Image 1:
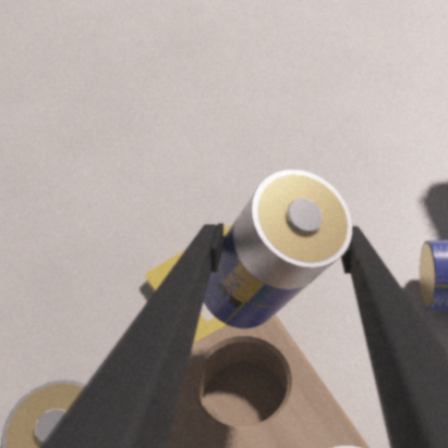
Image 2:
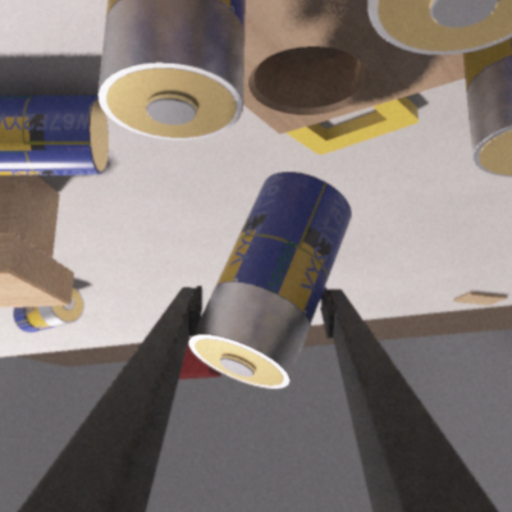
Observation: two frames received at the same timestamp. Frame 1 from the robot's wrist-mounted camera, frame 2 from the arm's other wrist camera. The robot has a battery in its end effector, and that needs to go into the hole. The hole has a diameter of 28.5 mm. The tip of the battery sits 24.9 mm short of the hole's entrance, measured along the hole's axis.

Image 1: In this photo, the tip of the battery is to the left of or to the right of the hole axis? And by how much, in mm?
right, 1.9 mm
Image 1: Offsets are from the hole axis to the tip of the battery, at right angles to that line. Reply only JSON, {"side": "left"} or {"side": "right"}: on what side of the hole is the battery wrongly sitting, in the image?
{"side": "right"}
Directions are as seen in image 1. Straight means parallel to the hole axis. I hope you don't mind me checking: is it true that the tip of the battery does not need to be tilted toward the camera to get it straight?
No
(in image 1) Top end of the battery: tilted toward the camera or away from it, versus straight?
Toward
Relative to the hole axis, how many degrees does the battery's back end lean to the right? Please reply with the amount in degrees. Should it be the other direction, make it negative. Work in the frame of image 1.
19
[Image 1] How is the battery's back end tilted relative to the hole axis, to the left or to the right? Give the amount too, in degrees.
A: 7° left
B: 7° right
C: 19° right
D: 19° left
C
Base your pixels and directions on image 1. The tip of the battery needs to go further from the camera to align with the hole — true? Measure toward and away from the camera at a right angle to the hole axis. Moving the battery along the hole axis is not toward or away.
no
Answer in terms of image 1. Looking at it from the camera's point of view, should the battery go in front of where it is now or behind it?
front
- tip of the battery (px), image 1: [240, 287]
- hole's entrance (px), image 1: [242, 380]
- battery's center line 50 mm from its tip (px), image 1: [303, 216]
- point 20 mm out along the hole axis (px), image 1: [239, 351]
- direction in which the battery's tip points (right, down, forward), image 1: [-0.34, 0.44, 0.83]
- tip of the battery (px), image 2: [306, 201]
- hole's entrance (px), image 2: [308, 83]
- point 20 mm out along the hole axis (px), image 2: [309, 153]
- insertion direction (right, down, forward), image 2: [0.02, -0.95, 0.30]
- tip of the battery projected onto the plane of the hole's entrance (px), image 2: [305, 120]
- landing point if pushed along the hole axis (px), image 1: [243, 327]
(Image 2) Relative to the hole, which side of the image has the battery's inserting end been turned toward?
Right
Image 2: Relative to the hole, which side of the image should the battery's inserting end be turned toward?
Left
